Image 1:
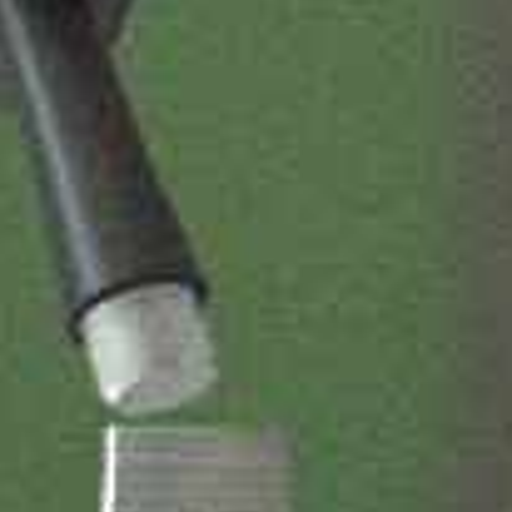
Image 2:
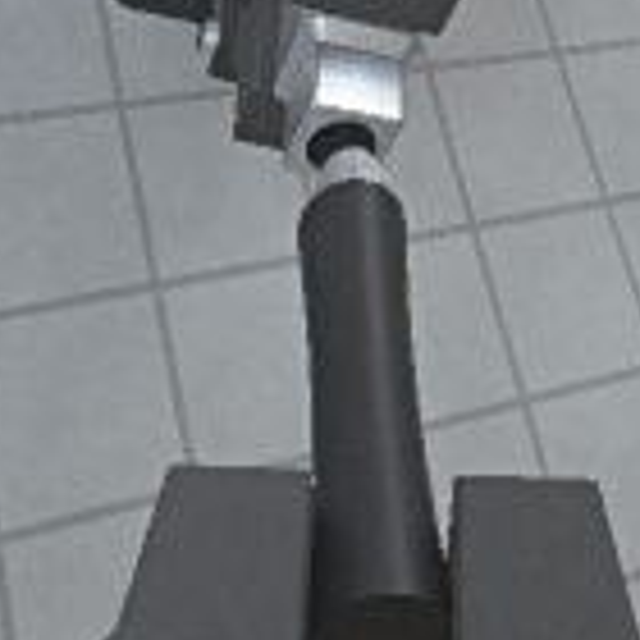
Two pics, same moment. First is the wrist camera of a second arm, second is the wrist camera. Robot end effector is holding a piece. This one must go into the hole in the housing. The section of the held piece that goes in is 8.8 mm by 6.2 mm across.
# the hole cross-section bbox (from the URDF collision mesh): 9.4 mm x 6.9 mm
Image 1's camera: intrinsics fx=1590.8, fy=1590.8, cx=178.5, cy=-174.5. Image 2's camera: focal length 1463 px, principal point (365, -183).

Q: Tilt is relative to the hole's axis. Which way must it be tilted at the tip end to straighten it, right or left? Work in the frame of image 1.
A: left

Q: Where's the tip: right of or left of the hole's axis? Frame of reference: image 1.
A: left

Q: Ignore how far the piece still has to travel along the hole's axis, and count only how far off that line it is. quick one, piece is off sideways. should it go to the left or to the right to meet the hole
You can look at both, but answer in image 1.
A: to the right

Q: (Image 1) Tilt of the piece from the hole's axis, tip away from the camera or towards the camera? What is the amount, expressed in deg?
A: 0°

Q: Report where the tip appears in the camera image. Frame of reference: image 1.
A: (164, 390)

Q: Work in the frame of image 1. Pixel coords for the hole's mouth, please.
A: (196, 458)

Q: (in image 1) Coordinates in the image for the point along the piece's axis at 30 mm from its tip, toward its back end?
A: (61, 79)

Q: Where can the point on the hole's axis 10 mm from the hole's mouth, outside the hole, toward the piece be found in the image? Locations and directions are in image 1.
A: (198, 328)

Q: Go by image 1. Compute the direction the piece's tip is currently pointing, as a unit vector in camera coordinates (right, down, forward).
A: [0.30, 0.63, -0.71]

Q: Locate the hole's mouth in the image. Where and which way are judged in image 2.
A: (341, 147)

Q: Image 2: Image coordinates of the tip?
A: (347, 180)

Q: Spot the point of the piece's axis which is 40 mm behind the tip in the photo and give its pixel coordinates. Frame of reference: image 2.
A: (375, 549)

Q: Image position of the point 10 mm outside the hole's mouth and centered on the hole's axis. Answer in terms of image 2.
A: (336, 238)

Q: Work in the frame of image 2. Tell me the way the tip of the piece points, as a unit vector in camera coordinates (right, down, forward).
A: [-0.06, -0.42, 0.90]

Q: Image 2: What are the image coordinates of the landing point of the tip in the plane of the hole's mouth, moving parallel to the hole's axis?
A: (350, 134)

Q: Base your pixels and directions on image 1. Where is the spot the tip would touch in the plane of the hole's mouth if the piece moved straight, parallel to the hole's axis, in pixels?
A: (162, 458)

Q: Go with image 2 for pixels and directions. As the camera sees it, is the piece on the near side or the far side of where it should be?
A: the near side

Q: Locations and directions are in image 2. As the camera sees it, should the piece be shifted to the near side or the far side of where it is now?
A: the far side
